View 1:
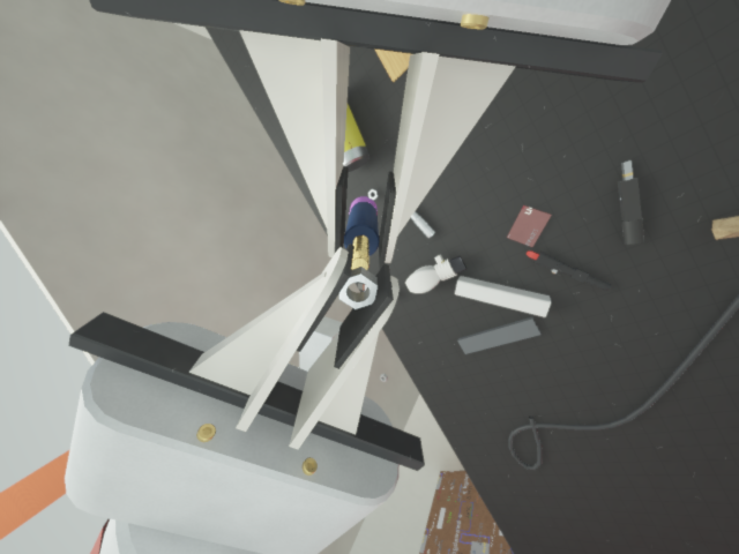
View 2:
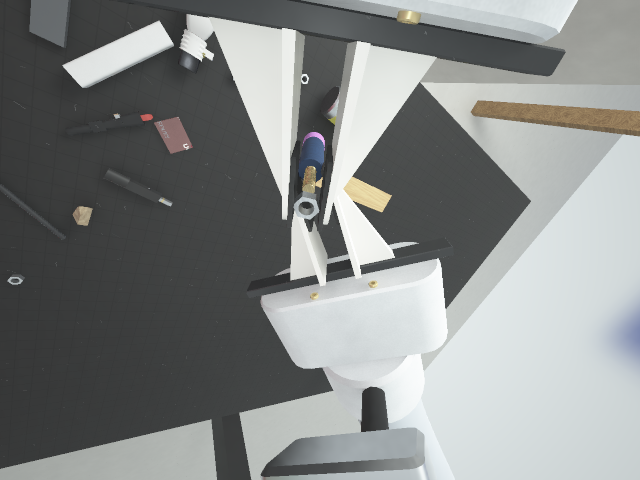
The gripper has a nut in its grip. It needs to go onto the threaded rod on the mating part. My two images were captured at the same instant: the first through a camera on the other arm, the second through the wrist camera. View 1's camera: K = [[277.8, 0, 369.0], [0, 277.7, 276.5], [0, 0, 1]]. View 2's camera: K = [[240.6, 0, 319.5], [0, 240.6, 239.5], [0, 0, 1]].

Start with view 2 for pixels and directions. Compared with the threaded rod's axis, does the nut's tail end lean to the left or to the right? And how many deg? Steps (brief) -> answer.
Leading end at (307, 202)
10 mm back along its center line: (305, 215)
If it were straight, that would be at (305, 215)
The difference has a component of 0.0 px to the right
At about 2.59 px/mm, that's 0.0 / 2.59 = 0.0 mm
Its tail end leans asin(0.0 / 10) = 0° that way
Final answer: 0°
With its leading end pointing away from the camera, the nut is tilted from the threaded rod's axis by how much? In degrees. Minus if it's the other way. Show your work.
If it were straight, the nut would be seen about 30° from end-on
It's seen about 30° from end-on
Its tail end leans 30 - 30 = 0°
Final answer: 0
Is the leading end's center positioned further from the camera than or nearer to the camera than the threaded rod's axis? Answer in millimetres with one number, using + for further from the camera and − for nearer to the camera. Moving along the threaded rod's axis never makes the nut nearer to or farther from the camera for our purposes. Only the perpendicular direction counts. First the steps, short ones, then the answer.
View 2: leading end at (307, 202), threaded rod at (308, 189)
View 1: leading end at (358, 282), threaded rod at (359, 266)
Let g be the gap along the axis, d the offset away from view 2's camera, and s the offset to the right in view 2
s ≈ 0.0 mm
In view 2 it looks 5.1 mm out along the axis: 0.45 g + 0.89 d = 5.1
In view 1 it looks 4.8 mm out along the axis: 0.44 g - 0.8 d - 0.41 s = 4.8
Solving: g = 11.1 mm, d = 0.1 mm
Final answer: 0.1
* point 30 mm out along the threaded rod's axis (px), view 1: (355, 324)
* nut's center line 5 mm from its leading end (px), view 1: (358, 292)
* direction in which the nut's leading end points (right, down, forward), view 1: [0.00, -0.47, 0.88]
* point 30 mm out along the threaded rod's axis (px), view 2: (303, 228)
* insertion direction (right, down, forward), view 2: [0.02, -0.62, 0.78]
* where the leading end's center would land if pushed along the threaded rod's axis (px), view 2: (308, 190)
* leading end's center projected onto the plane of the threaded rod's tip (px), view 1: (359, 266)
